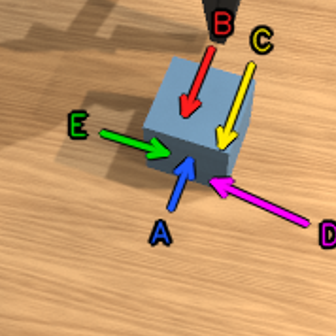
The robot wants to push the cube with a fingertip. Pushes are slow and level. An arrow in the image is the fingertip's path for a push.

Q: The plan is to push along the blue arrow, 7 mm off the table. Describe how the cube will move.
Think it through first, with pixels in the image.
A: The push goes from (170, 208) to (189, 160).
In the image, it goes mostly up.
The center of mass is at (199, 124). Projected to the push's height, it's at (199, 138).
The push's line passes through the center of mass.
Pushing up, through the center of mass, slides it with almost no turn.
Answer: It slides along with almost no turn.
